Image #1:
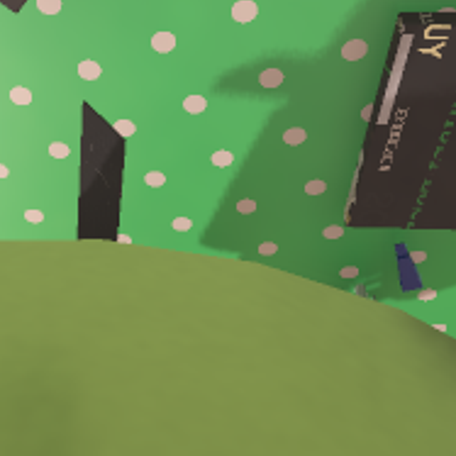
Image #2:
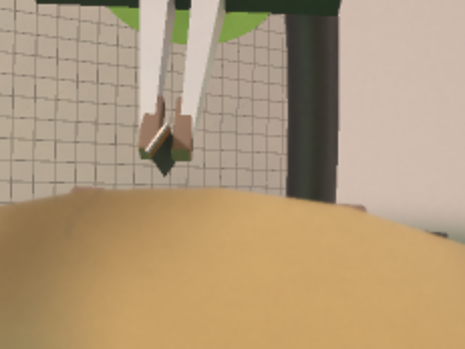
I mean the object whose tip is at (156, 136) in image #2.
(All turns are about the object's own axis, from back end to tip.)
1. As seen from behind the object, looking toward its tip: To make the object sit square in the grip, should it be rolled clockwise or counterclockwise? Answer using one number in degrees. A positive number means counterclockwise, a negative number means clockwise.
-32
